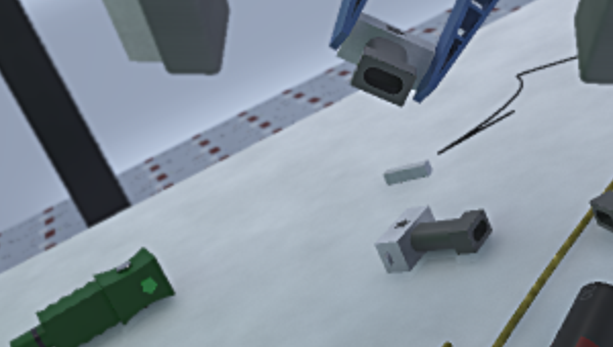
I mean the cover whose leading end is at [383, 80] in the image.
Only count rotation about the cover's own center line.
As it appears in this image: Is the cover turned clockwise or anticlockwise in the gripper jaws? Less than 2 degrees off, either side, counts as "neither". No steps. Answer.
anticlockwise
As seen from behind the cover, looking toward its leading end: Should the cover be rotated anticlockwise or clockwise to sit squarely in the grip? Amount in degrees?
9.8 degrees anticlockwise
